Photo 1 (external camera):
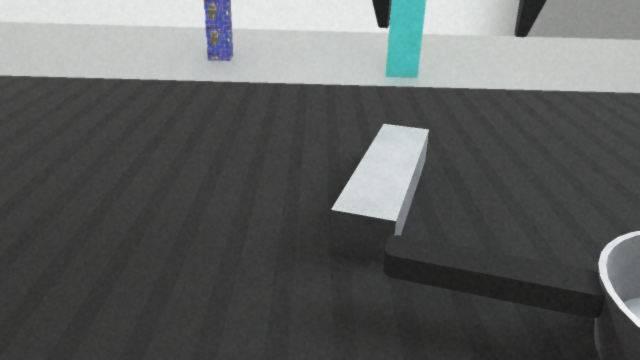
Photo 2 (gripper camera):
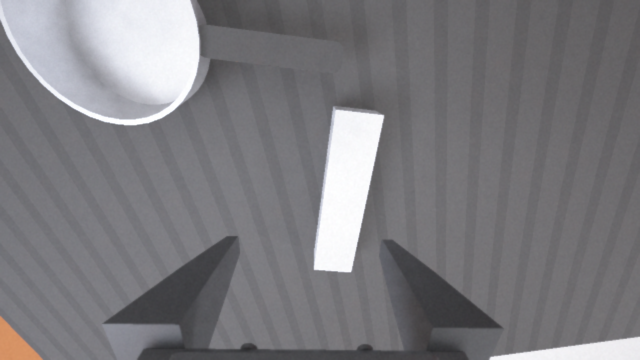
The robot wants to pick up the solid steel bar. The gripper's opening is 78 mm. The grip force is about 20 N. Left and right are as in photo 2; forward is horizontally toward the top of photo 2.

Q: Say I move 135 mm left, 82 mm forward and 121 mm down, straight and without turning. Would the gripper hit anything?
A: Yes

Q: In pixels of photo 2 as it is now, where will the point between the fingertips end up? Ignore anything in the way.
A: (156, 82)

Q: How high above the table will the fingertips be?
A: 17 mm

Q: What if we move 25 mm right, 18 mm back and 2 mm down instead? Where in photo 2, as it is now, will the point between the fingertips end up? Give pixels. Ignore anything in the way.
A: (353, 268)

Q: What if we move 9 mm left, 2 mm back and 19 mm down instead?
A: (295, 228)

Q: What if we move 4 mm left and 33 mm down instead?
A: (305, 214)

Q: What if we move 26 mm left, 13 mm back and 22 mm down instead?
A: (271, 241)

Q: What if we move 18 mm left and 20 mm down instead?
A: (281, 225)

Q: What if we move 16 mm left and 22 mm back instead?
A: (283, 276)

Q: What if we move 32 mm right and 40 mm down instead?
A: (357, 209)

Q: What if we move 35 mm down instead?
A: (311, 213)
